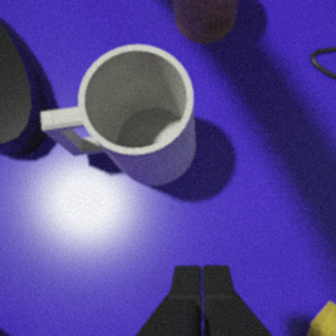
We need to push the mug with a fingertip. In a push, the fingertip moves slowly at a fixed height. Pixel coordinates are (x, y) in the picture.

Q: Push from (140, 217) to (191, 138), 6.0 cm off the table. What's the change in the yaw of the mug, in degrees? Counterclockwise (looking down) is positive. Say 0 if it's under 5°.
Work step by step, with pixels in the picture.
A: In the picture, it goes mostly up.
The center of mass is at (138, 129). Projected to the push's height, it's at (134, 121).
The push's line passes right of the center of mass.
Pushing up, right of the center of mass, turns it counterclockwise.
Answer: 32
